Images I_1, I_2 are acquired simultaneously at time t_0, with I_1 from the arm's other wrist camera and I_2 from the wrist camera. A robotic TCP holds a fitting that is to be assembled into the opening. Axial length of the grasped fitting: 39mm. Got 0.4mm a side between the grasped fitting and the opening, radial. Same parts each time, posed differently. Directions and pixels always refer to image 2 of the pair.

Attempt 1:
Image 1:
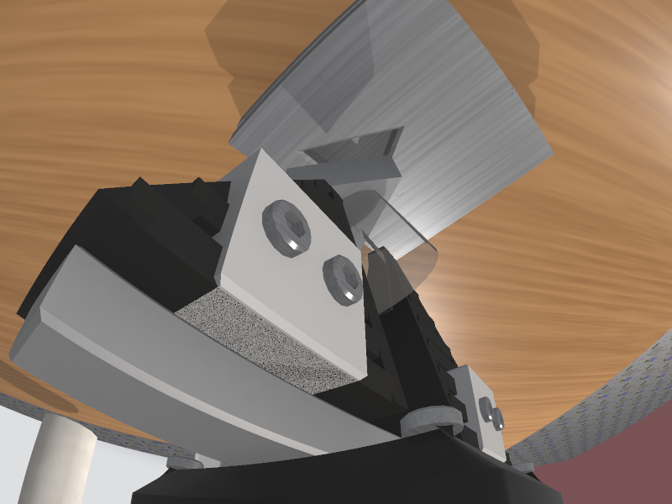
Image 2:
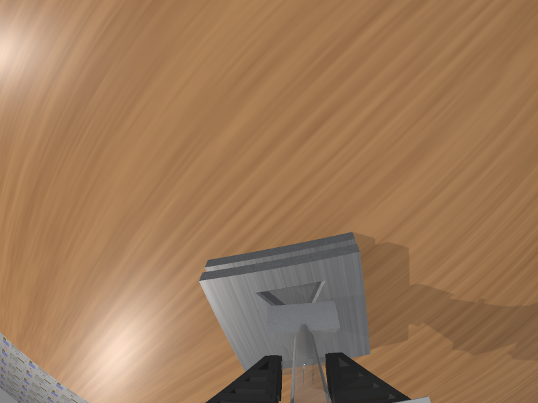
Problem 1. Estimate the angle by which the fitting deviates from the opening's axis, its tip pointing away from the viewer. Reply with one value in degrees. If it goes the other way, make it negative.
-8
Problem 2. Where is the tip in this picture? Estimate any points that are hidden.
[301, 314]
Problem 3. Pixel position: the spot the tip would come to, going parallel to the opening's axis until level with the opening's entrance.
[300, 296]

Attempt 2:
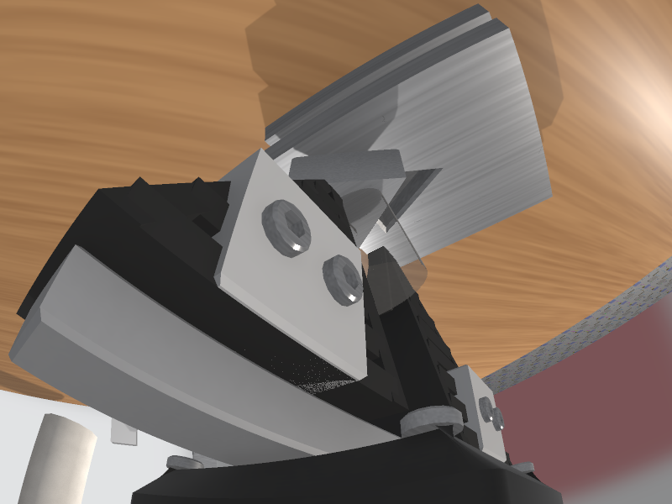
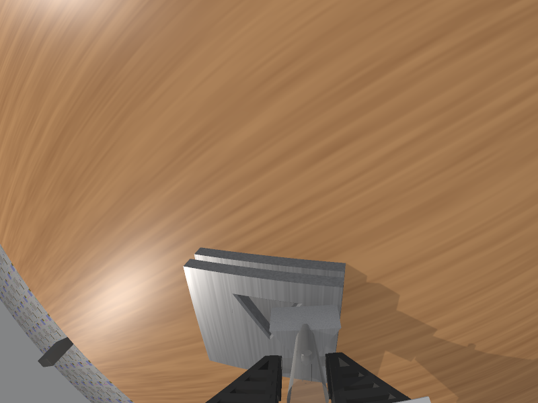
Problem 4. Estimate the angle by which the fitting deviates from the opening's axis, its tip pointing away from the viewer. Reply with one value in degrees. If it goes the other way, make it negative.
4
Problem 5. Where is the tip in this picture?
[304, 318]
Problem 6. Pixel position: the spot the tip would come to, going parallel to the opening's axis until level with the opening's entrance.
[306, 312]

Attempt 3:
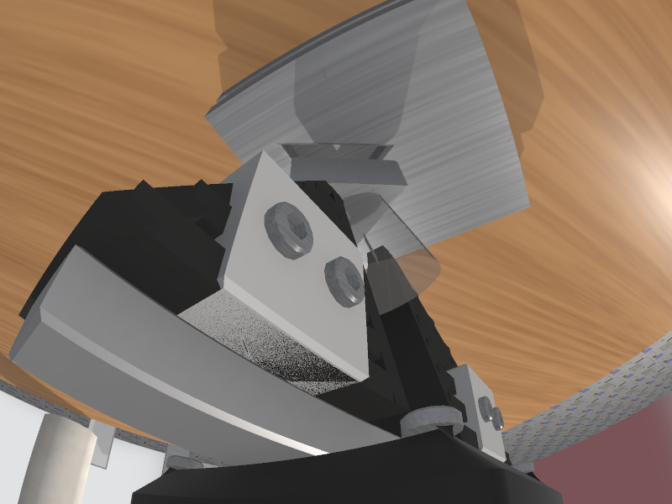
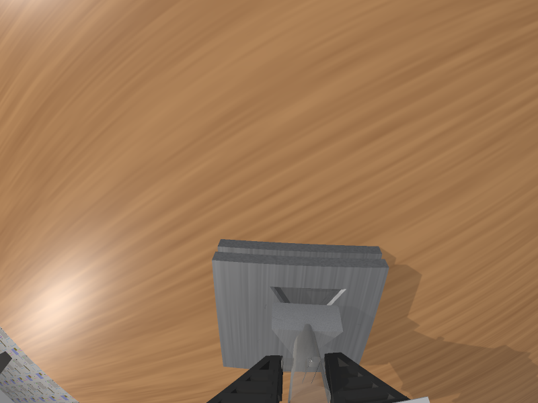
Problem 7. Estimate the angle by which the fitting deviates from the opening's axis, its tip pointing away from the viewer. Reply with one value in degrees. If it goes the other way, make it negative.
-7
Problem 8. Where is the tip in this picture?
[302, 315]
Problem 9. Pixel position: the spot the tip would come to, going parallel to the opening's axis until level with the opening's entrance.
[302, 308]

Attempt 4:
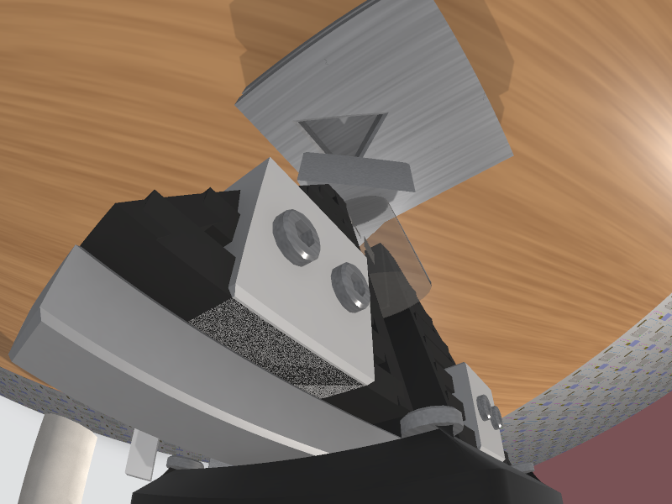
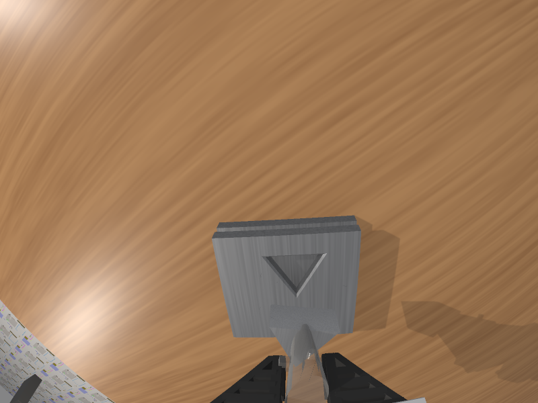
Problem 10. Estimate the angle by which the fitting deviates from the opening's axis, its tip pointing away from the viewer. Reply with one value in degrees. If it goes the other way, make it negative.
1
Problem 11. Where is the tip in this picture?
[300, 319]
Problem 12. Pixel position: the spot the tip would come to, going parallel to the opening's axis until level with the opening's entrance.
[298, 277]
